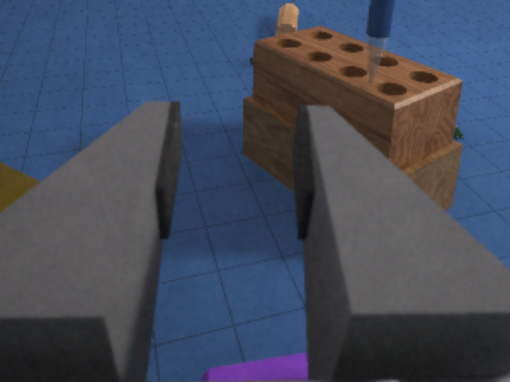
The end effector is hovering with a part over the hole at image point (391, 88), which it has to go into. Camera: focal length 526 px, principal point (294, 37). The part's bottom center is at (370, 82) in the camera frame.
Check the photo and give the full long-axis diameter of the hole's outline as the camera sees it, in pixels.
32
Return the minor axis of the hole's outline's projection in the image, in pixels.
13
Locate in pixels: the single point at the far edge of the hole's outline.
(391, 82)
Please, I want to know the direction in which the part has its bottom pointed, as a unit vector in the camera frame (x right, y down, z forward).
[-0.11, 0.97, 0.20]
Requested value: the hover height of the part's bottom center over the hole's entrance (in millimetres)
2.4
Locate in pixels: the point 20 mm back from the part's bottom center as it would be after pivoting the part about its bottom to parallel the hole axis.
(375, 38)
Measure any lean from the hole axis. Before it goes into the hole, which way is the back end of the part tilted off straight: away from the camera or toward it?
The back end is tilted 8° away from the camera.
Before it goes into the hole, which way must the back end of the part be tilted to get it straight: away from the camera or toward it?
The back end must be tilted 8° toward the camera.
